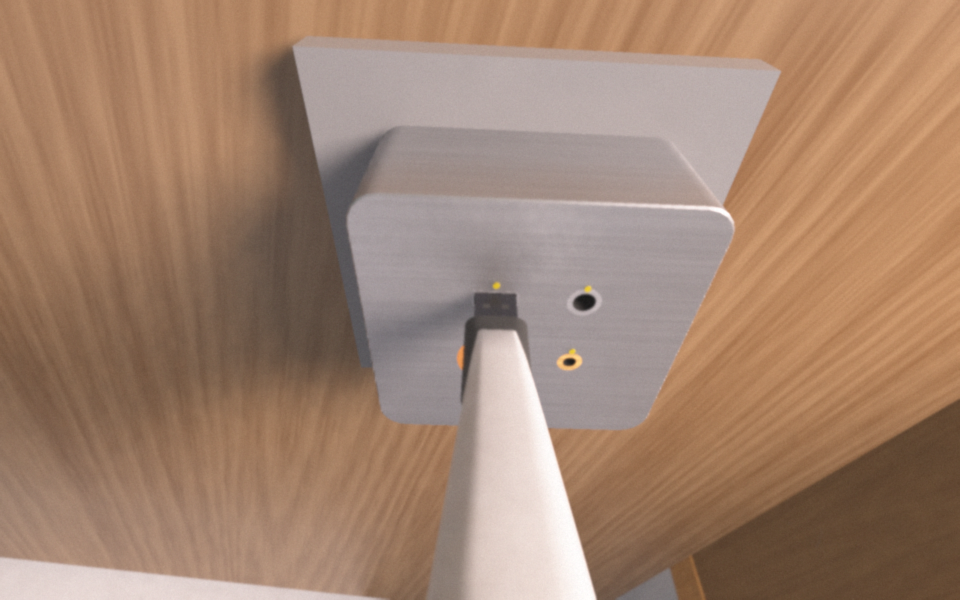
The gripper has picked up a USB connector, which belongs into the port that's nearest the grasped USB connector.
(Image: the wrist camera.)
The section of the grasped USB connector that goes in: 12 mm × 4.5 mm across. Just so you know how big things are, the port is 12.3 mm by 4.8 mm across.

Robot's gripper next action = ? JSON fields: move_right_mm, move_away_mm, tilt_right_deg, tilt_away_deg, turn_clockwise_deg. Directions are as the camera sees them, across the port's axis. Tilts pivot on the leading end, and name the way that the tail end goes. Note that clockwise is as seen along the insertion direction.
{"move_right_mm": 0.0, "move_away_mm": 0.1, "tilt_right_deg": 0, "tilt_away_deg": 0, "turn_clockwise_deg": 0}
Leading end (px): (495, 299)
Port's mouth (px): (495, 299)
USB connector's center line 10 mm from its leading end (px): (495, 322)
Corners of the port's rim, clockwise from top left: (474, 292), (517, 293), (515, 306), (473, 304)
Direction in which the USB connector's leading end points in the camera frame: [0.00, -0.66, 0.75]
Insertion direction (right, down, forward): [0.00, -0.66, 0.75]
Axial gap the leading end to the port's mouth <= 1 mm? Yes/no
Yes
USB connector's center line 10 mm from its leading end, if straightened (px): (495, 322)
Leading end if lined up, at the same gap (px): (495, 299)
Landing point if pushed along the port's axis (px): (495, 298)
